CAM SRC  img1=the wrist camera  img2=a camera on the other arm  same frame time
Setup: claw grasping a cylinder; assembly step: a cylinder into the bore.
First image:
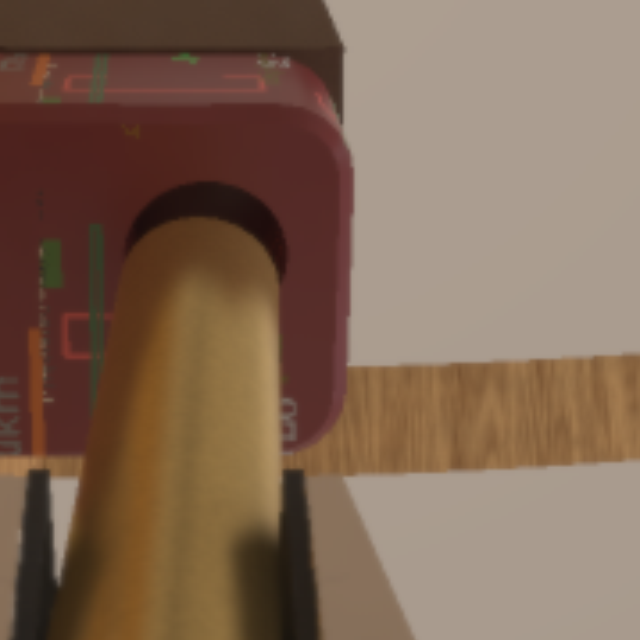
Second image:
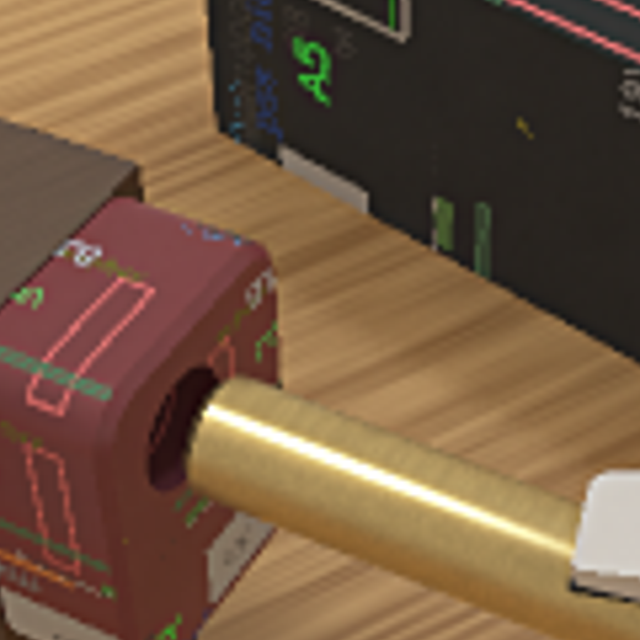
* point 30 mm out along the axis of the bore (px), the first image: (213, 389)
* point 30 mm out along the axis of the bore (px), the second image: (403, 514)
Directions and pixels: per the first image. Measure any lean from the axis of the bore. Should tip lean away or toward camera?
away
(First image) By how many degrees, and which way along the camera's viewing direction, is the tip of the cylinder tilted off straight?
2° toward the camera
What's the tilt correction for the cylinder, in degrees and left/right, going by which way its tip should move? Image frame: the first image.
3° left
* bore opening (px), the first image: (205, 257)
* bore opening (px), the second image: (183, 428)
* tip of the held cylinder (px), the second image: (210, 431)
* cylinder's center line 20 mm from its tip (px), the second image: (358, 489)
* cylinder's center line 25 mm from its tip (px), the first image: (188, 405)
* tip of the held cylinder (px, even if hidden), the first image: (199, 283)
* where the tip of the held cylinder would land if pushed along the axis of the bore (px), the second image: (191, 424)
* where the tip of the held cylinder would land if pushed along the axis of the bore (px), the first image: (198, 272)
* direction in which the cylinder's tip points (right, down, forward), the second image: [-0.88, -0.36, 0.32]
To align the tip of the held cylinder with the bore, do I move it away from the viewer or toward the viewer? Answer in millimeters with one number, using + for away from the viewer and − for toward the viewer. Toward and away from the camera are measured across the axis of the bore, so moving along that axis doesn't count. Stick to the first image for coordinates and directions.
-1.6
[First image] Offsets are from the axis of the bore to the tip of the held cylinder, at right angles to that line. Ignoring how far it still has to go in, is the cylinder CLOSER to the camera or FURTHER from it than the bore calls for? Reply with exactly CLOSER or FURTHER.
FURTHER
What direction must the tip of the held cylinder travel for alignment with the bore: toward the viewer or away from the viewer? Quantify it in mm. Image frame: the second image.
1.6 mm toward
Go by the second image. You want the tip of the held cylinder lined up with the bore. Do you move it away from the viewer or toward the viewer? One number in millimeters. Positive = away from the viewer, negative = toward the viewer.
-1.6
